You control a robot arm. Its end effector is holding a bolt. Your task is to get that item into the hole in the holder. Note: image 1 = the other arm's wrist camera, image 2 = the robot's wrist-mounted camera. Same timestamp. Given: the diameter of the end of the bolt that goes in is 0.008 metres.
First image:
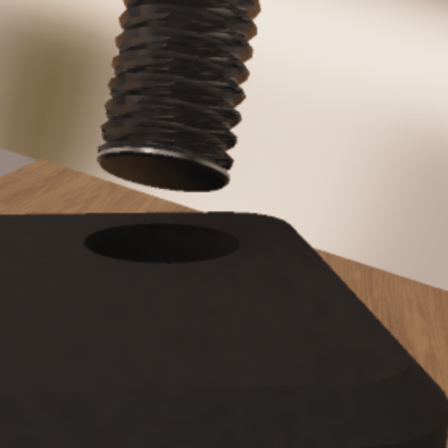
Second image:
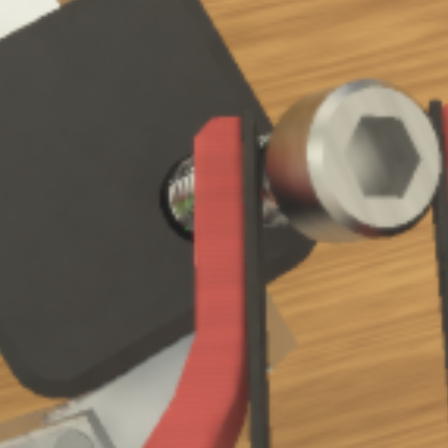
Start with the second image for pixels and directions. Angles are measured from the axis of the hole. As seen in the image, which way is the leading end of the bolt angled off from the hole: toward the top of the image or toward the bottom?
bottom
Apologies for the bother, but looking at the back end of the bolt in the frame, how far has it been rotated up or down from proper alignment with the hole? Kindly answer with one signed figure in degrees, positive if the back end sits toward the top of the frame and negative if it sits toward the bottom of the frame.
+2°
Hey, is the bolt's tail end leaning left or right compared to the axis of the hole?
right
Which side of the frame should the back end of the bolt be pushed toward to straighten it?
Left
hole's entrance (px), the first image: [161, 242]
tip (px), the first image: [162, 175]
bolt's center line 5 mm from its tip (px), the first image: [177, 89]
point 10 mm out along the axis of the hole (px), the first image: [164, 63]
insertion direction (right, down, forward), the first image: [0.00, 0.92, 0.39]
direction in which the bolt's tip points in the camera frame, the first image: [-0.17, 0.99, -0.02]
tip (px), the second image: [204, 195]
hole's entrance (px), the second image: [206, 197]
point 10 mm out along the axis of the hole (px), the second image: [206, 190]
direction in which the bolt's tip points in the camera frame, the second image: [-0.57, 0.12, 0.81]
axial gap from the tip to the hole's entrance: 3.9 mm
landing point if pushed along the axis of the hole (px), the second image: [205, 198]
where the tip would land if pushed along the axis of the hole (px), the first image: [161, 242]
